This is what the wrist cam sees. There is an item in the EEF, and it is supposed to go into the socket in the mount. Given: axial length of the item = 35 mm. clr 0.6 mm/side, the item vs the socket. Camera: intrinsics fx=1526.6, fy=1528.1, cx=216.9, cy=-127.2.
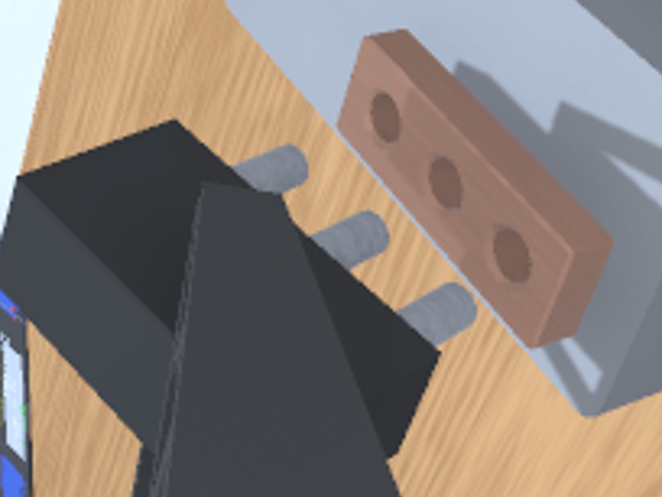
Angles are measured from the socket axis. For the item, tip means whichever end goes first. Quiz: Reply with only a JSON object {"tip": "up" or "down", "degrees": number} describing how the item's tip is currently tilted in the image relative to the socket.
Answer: {"tip": "up", "degrees": 8}

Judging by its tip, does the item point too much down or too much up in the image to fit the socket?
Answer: up

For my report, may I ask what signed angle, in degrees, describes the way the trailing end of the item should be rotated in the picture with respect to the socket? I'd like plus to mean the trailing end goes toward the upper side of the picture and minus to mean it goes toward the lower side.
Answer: +8°

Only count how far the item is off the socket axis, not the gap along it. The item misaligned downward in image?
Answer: Yes

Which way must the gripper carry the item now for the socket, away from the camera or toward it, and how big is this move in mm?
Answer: Away from the camera, 4.5 mm.

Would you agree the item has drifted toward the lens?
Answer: Yes

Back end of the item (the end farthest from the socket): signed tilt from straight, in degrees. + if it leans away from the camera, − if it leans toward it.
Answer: -11°

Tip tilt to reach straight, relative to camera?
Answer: 11° toward the camera.
